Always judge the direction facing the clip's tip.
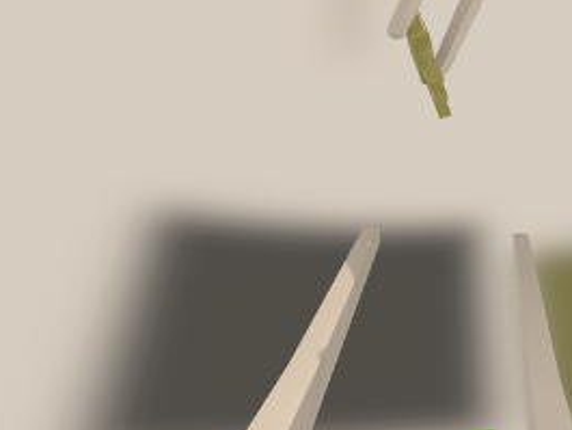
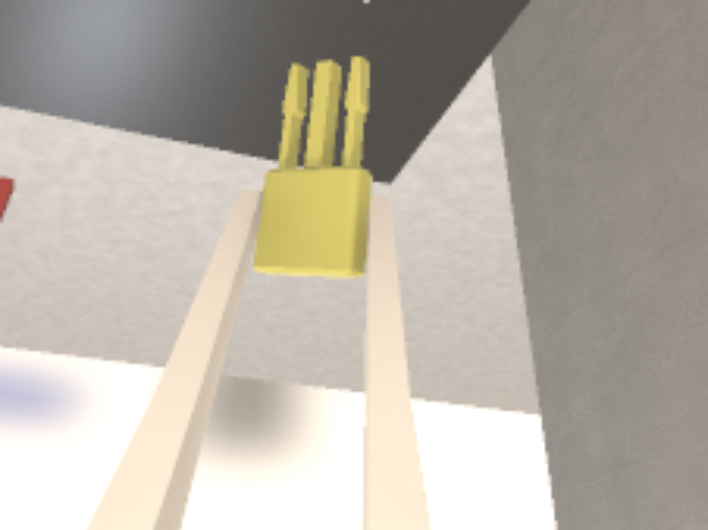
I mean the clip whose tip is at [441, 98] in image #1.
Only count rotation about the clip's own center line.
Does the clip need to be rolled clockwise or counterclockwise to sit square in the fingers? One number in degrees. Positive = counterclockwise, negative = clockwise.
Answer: 30

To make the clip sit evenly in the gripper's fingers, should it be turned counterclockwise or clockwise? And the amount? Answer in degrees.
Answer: 30° counterclockwise
